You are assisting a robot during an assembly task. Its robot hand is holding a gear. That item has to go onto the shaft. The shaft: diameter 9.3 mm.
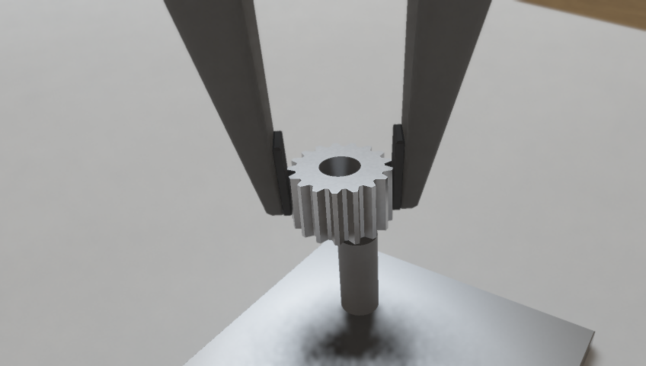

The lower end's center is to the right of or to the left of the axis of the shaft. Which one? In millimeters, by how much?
left, 3.2 mm
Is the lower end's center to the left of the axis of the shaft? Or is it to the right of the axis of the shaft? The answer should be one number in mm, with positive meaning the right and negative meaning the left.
-3.2
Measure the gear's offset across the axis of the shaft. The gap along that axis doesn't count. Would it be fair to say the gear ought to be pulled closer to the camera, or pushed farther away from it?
pulled
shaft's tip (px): (357, 233)
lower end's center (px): (342, 215)
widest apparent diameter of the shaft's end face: 41 px
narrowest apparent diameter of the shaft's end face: 24 px
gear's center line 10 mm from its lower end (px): (340, 178)
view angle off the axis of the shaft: 55 degrees
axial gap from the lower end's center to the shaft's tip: 1.2 mm
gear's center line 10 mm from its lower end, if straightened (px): (340, 178)
